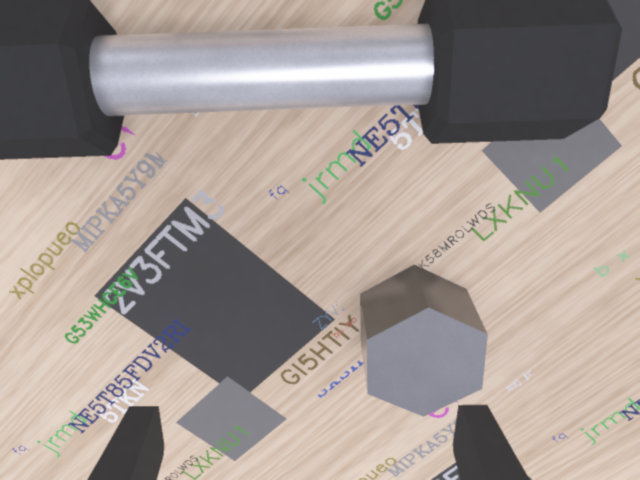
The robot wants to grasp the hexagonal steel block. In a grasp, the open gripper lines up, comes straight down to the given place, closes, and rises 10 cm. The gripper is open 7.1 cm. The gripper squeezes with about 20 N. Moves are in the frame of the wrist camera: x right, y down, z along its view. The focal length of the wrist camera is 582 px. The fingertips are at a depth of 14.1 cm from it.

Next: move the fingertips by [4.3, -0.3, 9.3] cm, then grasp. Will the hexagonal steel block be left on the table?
No.

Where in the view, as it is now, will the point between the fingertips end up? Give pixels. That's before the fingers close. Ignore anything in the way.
[421, 344]

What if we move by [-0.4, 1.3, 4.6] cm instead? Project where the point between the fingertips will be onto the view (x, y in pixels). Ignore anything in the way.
[300, 420]

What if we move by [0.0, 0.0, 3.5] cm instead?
[311, 388]

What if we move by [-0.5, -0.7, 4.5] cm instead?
[297, 358]

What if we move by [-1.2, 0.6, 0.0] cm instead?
[258, 450]
